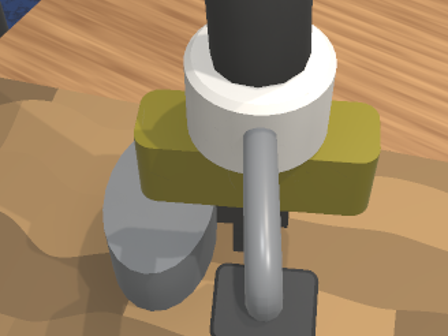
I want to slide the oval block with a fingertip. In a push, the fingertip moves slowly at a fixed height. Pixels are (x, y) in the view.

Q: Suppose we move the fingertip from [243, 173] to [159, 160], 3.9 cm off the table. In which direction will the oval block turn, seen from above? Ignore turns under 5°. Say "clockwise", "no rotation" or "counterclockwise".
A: counterclockwise
